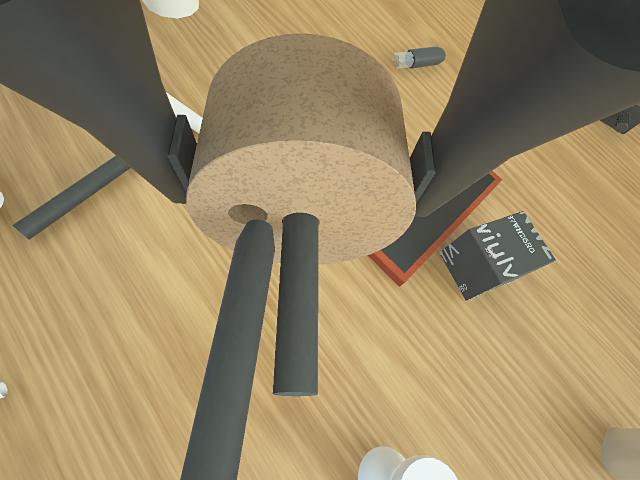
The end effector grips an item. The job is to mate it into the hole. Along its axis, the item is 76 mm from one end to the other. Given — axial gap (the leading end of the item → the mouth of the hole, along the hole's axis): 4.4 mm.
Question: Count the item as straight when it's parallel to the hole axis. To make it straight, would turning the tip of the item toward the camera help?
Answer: Yes
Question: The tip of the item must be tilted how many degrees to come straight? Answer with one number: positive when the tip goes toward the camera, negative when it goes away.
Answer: +3°
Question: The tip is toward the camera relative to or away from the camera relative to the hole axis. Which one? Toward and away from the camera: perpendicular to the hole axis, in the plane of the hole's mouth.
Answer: Toward
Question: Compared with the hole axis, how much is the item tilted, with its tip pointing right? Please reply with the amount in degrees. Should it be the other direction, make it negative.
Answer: 5
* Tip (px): (259, 227)
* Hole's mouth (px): (248, 215)
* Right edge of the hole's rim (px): (267, 217)
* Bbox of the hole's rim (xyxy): [228, 204, 267, 224]
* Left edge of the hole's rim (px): (228, 212)
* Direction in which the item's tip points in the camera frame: [0.07, -0.85, 0.52]
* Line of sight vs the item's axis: 58°
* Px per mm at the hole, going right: 3.7
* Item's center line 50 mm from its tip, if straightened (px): (239, 438)
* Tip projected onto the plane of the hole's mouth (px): (260, 213)
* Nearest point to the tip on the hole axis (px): (246, 228)
